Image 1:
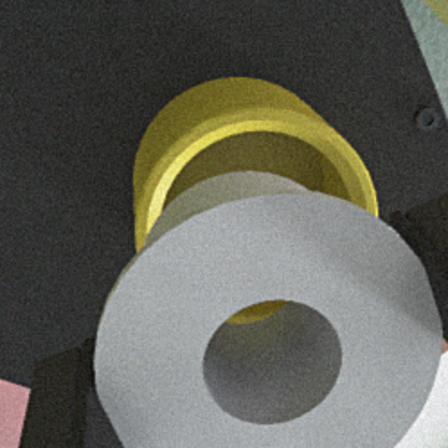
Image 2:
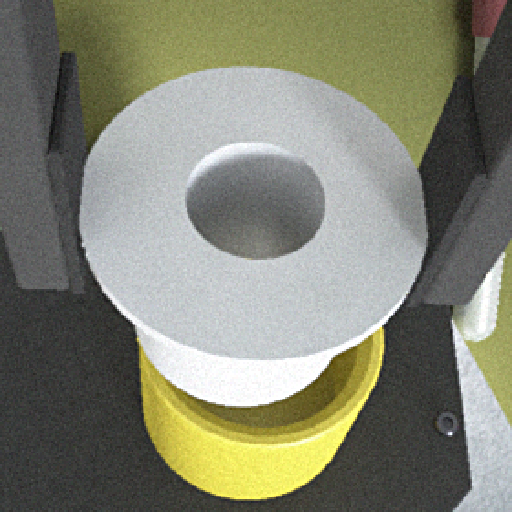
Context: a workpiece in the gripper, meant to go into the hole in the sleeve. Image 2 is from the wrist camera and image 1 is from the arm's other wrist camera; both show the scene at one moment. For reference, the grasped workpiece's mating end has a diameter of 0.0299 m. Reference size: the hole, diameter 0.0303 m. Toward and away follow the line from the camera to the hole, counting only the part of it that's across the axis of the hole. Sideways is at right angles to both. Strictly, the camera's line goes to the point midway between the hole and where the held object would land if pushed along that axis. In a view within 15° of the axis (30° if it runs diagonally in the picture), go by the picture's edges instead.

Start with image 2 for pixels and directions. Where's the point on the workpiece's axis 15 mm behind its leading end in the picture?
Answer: [247, 254]
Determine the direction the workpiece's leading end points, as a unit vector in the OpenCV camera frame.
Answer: [-0.05, 0.32, 0.95]
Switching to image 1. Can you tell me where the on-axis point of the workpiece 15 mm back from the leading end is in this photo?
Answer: [257, 316]
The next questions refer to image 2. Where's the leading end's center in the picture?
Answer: [238, 306]
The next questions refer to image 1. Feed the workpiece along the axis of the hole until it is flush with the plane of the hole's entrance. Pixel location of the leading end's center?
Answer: [235, 249]
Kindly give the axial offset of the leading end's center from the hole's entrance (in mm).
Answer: 9.9
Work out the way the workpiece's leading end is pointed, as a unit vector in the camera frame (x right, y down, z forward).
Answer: [0.04, -0.23, 0.97]
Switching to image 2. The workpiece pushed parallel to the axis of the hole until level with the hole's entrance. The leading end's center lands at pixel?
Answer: [234, 335]
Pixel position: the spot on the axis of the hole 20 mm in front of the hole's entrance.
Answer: [277, 265]
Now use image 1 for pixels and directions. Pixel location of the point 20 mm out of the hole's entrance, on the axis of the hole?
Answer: [280, 279]
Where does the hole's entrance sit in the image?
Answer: [259, 230]
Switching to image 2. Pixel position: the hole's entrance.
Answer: [262, 329]
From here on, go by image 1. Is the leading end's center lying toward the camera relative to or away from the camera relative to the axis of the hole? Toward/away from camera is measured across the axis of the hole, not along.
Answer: Away
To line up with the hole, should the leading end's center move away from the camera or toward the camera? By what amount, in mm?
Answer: 1.3 mm toward
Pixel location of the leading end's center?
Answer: [243, 272]
